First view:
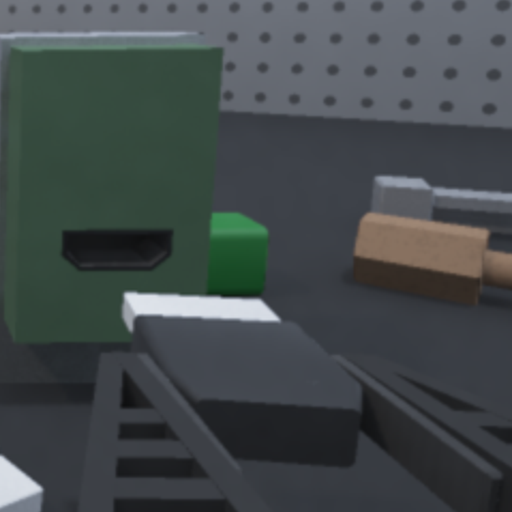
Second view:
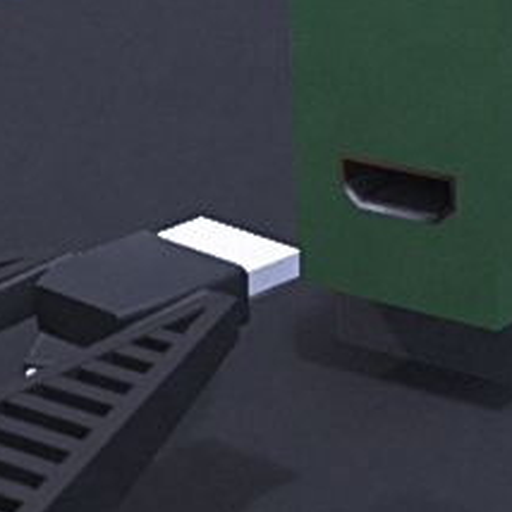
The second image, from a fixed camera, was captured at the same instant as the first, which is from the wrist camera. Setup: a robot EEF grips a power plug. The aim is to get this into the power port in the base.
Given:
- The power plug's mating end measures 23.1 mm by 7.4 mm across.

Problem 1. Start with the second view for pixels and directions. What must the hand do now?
Swing the power plug's rear end 4 degrees toward the bottom of the picture and 6 degrees toward the viewer, pivoting on its tip. Shift the power plug 0.15 cm toward the bottom of the picture. Then slide it straight in.
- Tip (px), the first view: x=189, y=316
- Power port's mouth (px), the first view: x=116, y=250
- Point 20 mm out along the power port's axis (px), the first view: x=148, y=280
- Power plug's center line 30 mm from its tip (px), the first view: x=250, y=399
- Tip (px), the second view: x=251, y=253
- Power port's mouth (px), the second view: x=396, y=189
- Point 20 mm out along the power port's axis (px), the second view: x=331, y=223
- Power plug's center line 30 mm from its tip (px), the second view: x=118, y=306
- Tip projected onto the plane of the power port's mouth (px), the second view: x=393, y=182
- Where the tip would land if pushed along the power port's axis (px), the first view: x=114, y=244
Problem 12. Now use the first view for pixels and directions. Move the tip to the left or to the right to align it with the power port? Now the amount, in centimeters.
Right, 0.07 cm
